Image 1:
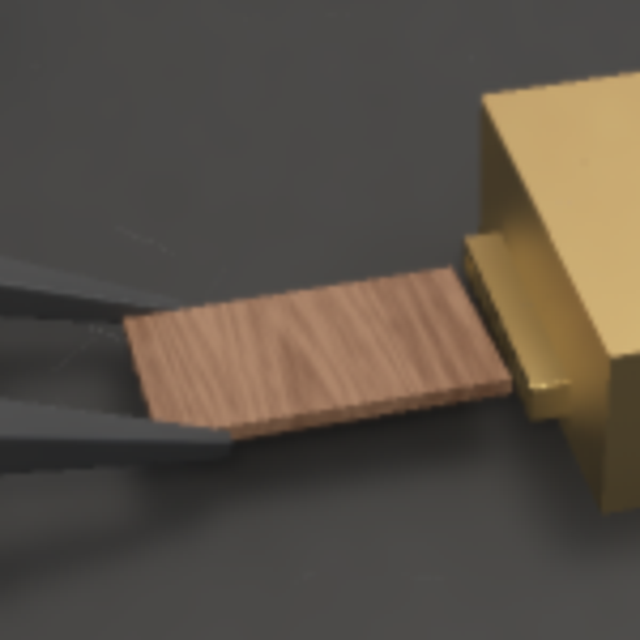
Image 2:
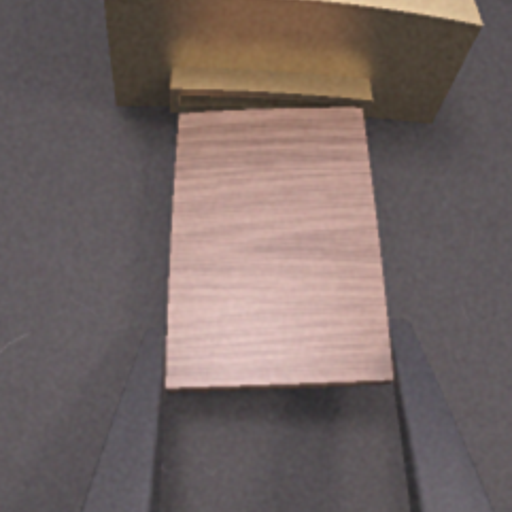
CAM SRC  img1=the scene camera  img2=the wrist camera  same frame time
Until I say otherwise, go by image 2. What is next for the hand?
Roll the gripped component 7.7° clockwise, as seen from its tail end. Then push it straight in.
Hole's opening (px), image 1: (496, 326)
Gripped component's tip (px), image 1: (480, 327)
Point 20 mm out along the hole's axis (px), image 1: (418, 339)
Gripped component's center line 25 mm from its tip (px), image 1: (383, 343)
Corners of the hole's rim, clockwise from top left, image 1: (467, 252), (528, 390), (528, 405), (466, 267)
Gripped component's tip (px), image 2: (270, 112)
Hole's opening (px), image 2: (271, 104)
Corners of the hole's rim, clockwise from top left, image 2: (179, 95), (361, 105), (358, 115), (179, 106)
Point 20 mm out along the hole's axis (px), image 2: (272, 154)
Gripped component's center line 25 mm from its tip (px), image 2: (272, 178)
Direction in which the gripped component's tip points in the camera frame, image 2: [-0.04, -0.95, 0.30]
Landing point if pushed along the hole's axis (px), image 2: (270, 103)
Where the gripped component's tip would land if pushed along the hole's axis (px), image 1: (496, 325)
